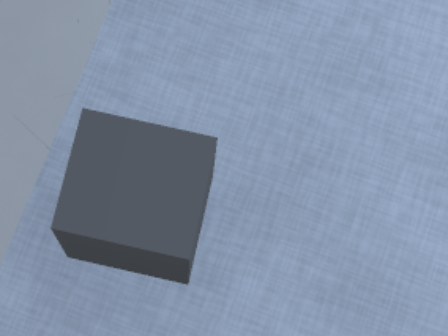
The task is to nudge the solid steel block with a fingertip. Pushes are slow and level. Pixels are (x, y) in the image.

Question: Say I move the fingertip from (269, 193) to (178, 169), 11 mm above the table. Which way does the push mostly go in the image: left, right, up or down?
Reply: left

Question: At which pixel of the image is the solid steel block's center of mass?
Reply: (138, 201)

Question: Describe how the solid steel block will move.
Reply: It slides, and turns counterclockwise by about 30° (seen from above).
